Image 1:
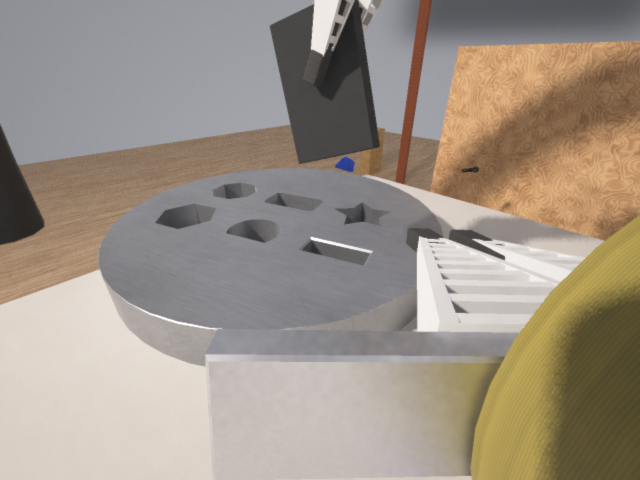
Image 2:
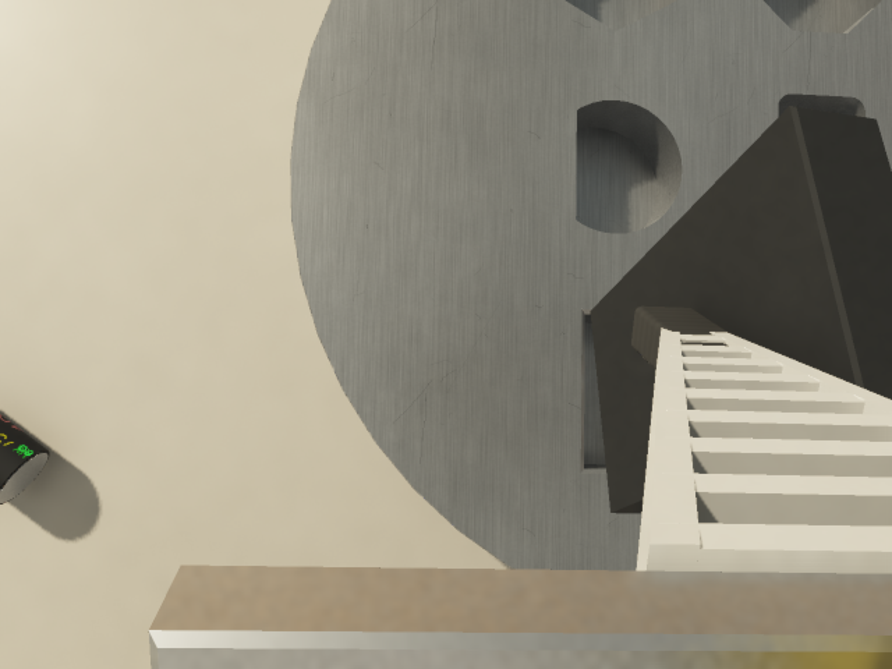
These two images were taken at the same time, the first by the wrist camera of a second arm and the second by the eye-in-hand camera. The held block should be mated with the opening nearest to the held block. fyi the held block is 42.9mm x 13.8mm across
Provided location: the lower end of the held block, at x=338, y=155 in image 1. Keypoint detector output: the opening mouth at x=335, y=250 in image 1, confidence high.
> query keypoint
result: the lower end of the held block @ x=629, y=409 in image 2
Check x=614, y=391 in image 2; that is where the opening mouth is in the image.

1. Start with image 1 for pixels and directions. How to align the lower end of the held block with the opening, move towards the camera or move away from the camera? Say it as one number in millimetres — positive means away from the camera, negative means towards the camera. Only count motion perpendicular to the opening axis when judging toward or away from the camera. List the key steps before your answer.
Image 1: leading end at x=338, y=155, opening at x=335, y=250
Image 2: leading end at x=629, y=409, opening at x=614, y=391
Let g be the gap along the axis, d the offset away from image 1's camera, and s the offset to the right in image 1
s ≈ -0.4 mm
In image 1 it looks 51.4 mm out along the axis: 0.85 g + 0.53 d = 51.4
In image 2 it looks 2.7 mm out along the axis: 0.28 g + 0.93 d + 0.23 s = 2.7
Solving: g = 72.1 mm, d = -18.7 mm
So: 18.7
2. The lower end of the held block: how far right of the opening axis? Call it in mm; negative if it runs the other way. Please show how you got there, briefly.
Leading end at x=338, y=155, opening at x=335, y=250
Gap along the axis ≈ 72.1 mm
Pushed straight in, it lands at x=334, y=265
Its miss has a component of 0.6 px left
Scale that way ≈ 1.45 px/mm
Offset = 0.6 / 1.45 = 0.4 mm
So: -0.4
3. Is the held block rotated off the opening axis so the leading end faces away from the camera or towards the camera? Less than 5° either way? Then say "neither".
towards
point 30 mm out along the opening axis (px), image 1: x=337, y=212
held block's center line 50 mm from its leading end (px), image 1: x=320, y=55
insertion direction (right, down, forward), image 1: [-0.01, 0.87, 0.50]
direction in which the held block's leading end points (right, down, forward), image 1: [0.20, 0.95, 0.24]
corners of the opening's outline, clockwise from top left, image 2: x=586, y=313, x=642, y=315, x=643, y=470, x=585, y=469
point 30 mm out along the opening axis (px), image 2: x=646, y=388
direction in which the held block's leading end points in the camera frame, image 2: [-0.23, 0.38, 0.90]
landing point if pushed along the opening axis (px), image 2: x=556, y=409
